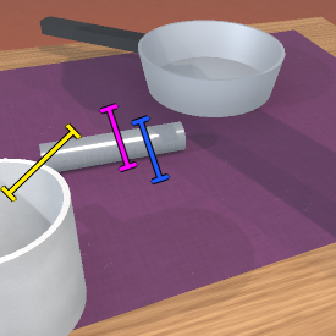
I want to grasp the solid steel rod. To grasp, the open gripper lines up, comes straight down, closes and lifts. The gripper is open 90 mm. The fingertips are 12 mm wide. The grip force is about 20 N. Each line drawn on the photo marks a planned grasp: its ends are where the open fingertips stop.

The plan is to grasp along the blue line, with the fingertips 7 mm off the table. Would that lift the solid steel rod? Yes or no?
Yes
